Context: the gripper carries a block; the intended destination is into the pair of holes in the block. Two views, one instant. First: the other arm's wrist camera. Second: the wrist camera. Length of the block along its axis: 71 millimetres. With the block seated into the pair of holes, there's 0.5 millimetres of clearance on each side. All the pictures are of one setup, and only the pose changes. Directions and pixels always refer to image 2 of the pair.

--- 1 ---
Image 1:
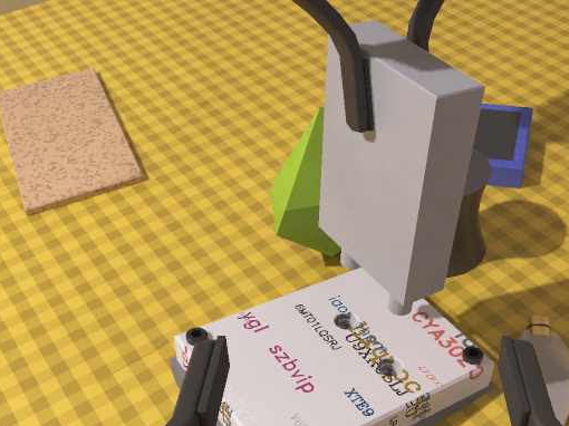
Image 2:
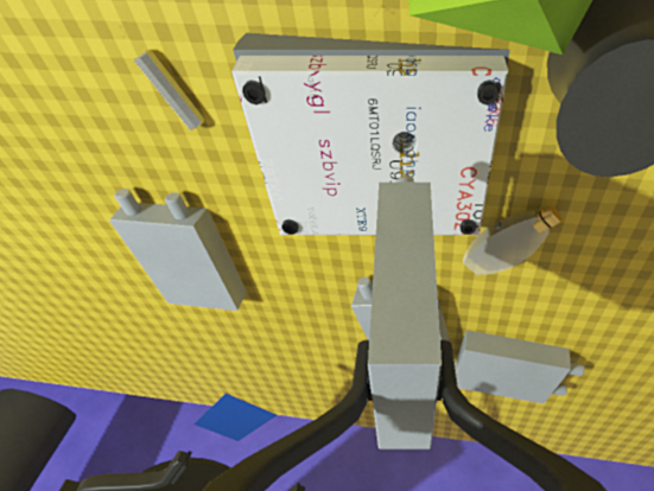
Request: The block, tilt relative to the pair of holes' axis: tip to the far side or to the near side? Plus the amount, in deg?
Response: 0°

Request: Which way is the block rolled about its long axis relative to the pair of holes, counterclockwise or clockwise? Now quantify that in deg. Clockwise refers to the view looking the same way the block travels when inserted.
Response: 0°

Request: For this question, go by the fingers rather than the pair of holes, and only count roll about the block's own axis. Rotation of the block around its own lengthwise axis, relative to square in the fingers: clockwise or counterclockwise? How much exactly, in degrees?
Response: 0°

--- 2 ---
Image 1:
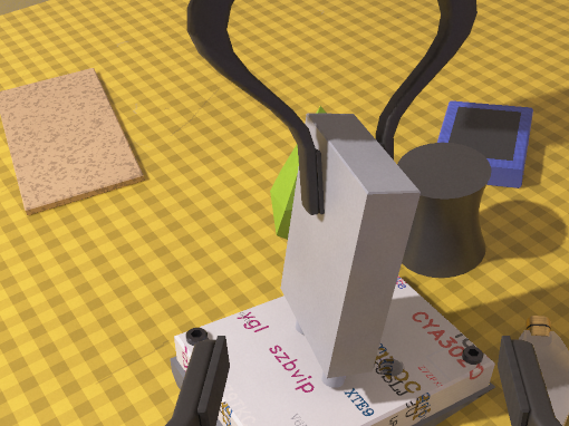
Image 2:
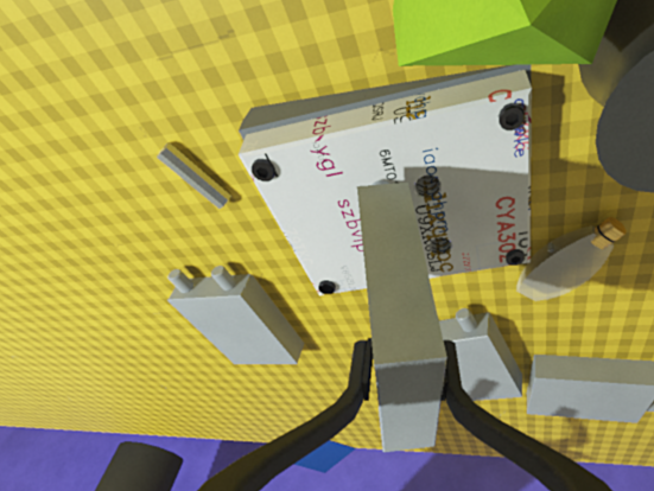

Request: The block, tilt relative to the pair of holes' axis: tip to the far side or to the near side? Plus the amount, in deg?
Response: 1° to the far side

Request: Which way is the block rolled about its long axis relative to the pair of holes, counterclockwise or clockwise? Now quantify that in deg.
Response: 13° clockwise

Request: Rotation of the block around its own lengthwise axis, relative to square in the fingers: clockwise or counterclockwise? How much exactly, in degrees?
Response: 0°
